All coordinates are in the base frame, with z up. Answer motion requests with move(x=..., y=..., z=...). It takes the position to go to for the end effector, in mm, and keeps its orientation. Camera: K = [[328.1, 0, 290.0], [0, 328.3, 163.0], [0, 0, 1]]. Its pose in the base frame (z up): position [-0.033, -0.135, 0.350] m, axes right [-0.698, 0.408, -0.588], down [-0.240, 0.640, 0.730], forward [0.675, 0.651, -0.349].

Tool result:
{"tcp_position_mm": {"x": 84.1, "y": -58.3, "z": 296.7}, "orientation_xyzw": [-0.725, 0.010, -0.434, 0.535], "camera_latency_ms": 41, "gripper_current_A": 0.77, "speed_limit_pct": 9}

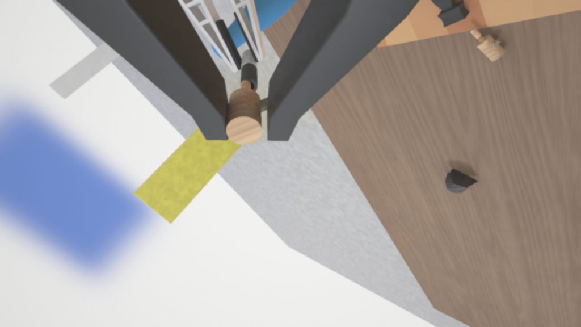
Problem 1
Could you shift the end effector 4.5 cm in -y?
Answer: move(x=84.1, y=-103.3, z=296.7)
